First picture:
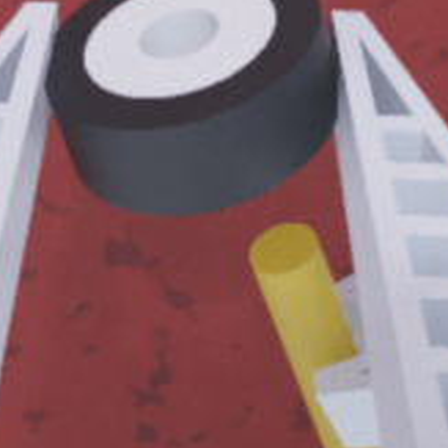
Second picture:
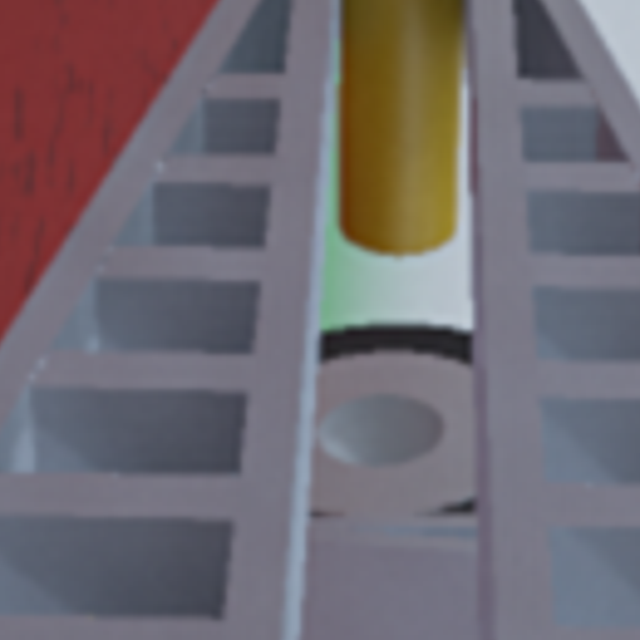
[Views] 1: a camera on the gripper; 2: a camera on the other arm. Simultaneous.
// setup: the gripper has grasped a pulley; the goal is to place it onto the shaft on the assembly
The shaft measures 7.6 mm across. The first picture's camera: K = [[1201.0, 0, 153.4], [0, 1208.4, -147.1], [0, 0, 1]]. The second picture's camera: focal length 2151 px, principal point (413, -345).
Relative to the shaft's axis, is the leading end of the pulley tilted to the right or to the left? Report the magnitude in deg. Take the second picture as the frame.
4 degrees left
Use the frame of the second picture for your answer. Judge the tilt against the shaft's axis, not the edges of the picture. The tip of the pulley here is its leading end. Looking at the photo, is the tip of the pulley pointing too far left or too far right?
It's pointing too far left.
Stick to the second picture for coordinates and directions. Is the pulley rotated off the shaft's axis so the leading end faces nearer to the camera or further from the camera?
Further
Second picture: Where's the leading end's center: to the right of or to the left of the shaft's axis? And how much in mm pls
0.8 mm left
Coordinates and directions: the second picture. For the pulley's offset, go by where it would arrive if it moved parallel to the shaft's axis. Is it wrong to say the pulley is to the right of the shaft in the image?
Yes
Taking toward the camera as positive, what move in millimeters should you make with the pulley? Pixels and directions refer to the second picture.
3.0 mm
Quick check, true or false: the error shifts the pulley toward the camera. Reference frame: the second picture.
False
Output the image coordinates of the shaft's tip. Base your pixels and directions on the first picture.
(283, 248)
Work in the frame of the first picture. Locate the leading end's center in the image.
(205, 120)
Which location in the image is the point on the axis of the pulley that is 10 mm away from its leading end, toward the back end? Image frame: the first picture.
(181, 42)
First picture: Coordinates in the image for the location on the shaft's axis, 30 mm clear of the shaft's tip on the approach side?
(193, 15)
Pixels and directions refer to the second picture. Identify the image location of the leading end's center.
(381, 429)
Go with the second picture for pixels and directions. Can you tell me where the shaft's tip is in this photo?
(398, 222)
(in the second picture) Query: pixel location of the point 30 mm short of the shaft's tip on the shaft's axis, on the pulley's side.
(389, 619)
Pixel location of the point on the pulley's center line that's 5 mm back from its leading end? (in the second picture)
(384, 496)
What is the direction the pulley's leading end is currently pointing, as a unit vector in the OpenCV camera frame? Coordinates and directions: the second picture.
[-0.04, -0.97, -0.22]
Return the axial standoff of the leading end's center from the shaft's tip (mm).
17.4
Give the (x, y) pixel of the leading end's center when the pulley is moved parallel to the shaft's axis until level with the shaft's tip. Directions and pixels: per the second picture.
(386, 196)
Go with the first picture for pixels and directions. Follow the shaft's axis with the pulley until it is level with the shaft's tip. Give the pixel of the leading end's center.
(256, 249)
